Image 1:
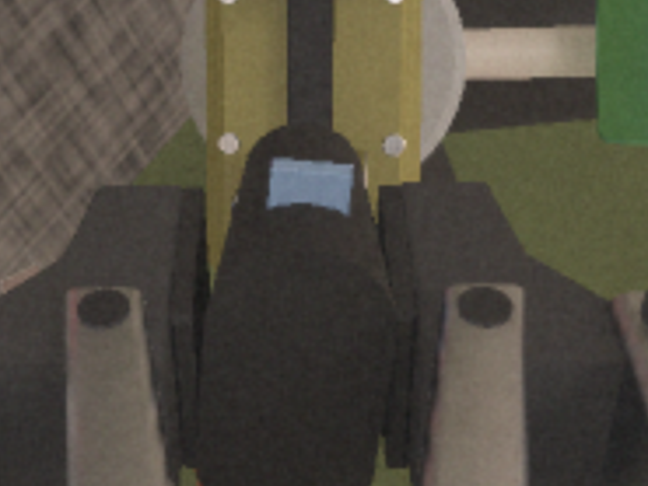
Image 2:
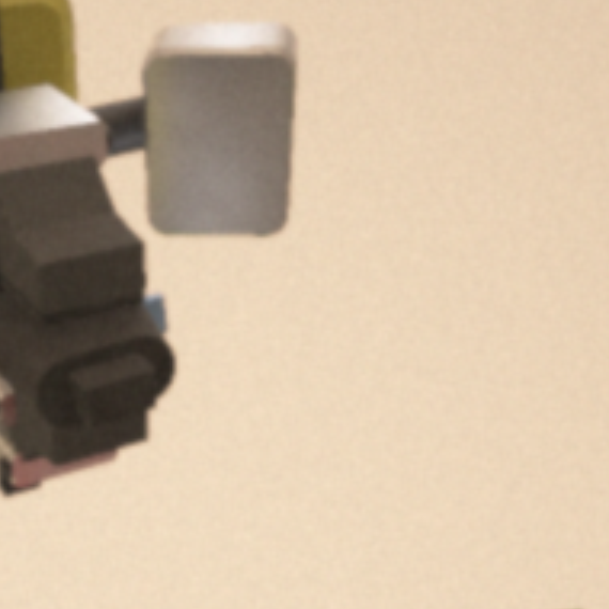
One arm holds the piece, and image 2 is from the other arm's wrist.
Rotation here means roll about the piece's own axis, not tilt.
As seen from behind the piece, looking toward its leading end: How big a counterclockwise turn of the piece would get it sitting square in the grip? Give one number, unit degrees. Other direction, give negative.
6
